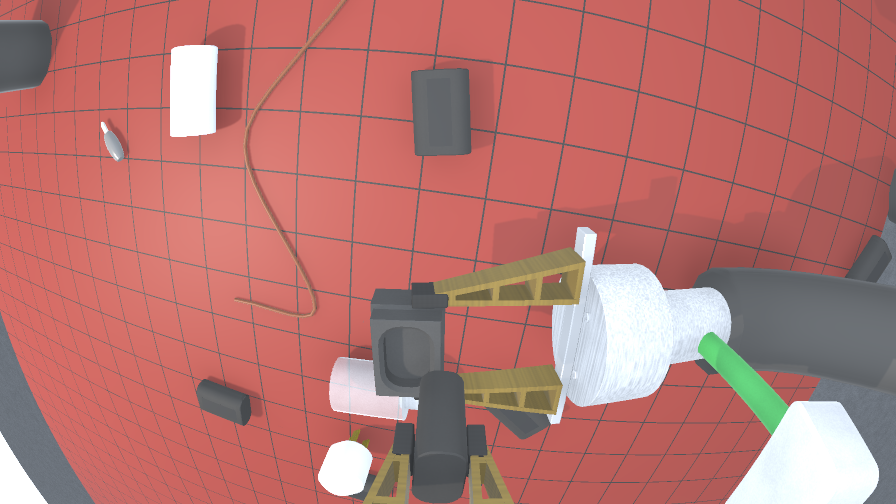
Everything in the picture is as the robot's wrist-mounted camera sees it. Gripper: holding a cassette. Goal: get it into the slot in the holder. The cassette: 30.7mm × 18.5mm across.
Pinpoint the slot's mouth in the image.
[406, 361]
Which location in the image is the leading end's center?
[440, 397]
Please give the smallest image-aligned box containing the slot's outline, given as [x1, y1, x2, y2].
[382, 330, 429, 389]
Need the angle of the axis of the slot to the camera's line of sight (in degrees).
37
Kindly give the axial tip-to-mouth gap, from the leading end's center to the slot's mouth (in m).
0.0126
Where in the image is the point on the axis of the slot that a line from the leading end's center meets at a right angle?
[404, 379]
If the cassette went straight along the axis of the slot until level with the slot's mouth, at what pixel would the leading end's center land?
[440, 379]
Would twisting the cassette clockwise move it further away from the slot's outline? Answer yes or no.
Yes
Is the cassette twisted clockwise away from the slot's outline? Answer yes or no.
Yes
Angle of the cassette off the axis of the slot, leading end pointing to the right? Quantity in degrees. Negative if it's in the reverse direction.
0
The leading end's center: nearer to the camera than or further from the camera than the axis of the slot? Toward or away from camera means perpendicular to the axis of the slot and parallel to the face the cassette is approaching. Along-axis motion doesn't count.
Further
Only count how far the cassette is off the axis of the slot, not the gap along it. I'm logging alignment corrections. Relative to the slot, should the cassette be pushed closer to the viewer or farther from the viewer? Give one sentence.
It should be pushed closer to the viewer.
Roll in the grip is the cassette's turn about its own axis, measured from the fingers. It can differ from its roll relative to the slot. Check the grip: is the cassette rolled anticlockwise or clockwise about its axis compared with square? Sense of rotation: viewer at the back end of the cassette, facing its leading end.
Clockwise
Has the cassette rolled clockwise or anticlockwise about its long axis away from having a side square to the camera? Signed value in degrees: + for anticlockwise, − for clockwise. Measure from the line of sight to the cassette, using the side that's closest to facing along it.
-4
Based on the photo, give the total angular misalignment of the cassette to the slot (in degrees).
0
